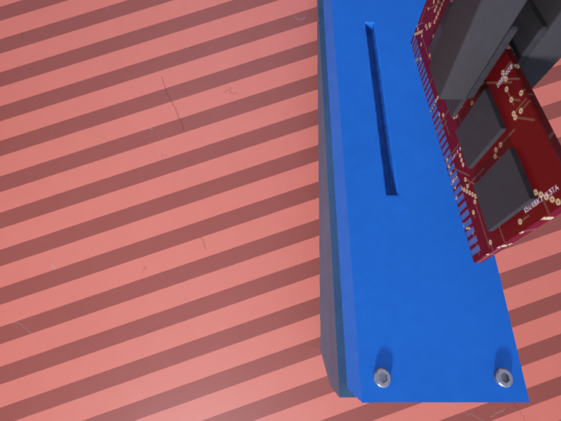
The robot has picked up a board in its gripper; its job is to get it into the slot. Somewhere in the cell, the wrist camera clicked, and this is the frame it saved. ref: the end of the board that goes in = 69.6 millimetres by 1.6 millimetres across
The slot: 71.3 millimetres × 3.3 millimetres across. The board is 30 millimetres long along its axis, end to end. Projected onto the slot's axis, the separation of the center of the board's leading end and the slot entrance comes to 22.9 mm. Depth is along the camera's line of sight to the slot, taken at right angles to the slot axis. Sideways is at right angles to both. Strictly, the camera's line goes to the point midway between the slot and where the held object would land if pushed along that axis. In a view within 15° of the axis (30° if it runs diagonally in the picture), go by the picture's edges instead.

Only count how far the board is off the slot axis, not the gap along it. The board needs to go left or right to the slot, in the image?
Left
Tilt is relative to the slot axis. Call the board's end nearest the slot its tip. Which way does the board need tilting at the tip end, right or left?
Left
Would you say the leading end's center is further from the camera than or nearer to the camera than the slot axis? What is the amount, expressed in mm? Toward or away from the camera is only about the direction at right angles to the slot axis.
nearer, 18.5 mm
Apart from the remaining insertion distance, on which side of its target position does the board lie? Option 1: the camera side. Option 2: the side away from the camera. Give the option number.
1
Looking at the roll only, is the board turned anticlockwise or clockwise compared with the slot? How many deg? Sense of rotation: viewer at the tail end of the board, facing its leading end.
0.0°
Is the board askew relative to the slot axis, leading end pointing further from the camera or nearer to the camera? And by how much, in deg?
nearer, 6.8°
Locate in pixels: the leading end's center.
(438, 131)
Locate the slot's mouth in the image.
(379, 98)
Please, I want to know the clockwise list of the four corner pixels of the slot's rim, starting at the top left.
(365, 22), (373, 22), (397, 194), (387, 194)
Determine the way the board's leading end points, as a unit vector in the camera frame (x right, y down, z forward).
[0.00, 0.53, 0.85]
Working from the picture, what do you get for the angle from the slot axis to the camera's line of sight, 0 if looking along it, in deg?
37.8°
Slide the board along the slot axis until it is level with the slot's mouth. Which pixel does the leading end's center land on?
(409, 166)
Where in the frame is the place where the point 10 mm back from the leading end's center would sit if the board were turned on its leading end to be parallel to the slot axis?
(455, 110)
